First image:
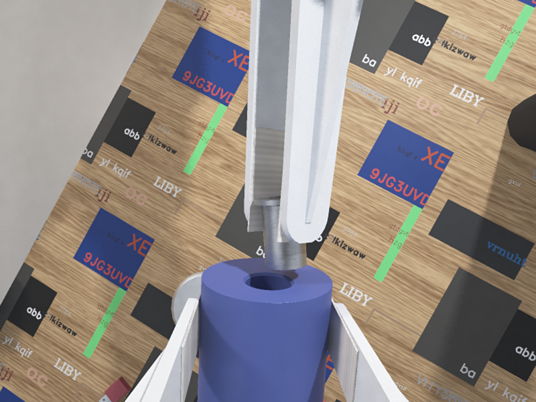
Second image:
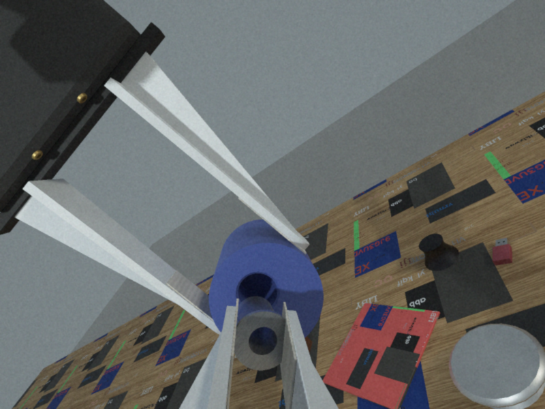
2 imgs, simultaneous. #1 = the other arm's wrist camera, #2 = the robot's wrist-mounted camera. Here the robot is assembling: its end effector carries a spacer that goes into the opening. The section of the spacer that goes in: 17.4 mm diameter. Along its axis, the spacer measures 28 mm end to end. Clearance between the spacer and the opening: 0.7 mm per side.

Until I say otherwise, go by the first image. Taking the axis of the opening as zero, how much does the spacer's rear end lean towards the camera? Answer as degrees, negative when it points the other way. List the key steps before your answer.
If it were straight, the spacer would be seen about 73° from end-on
It's seen about 75° from end-on
Its rear end leans 75 - 73 = 2° away from the camera, so its tip points towards the camera
So: -2
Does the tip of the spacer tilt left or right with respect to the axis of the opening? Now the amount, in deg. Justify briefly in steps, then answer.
Tip at (286, 264)
10 mm back along its center line: (284, 240)
If it were straight, that would be at (287, 241)
The difference has a component of 2.8 px left
At about 2.41 px/mm, that's 2.8 / 2.41 = 1.2 mm
Its rear end leans asin(1.2 / 10) = 7° that way, so its tip points right
So: Right, 7°
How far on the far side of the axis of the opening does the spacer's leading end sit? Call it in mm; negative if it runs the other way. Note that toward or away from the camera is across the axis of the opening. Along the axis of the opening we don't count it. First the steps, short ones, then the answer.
The first image: tip at (286, 264), opening at (268, 280)
The second image: tip at (254, 314), opening at (257, 293)
Let g be the gap along the axis, d the offset away from the first image's camera, and s the offset to the right in the first image
s ≈ 6.8 mm
In the first image it looks 7.1 mm out along the axis: 0.94 g + 0.34 d - 0.01 s = 7.1
In the second image it looks -1.9 mm across the axis (right is positive): 0.67 d - 0.74 s = -1.9
Solving: g = 5.9 mm, d = 4.7 mm
So: 4.7
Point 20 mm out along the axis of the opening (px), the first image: (271, 232)
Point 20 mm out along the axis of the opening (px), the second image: (258, 310)
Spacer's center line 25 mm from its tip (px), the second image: (261, 337)
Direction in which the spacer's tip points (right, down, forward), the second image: [-0.16, -0.07, 0.98]
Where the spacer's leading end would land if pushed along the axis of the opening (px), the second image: (254, 309)
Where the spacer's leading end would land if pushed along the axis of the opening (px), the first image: (285, 278)
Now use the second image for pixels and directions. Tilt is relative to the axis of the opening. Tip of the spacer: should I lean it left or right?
Right.
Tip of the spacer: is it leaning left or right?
Left.
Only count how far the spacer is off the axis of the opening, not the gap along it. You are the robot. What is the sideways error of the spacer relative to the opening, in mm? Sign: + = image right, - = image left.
-1.8 mm
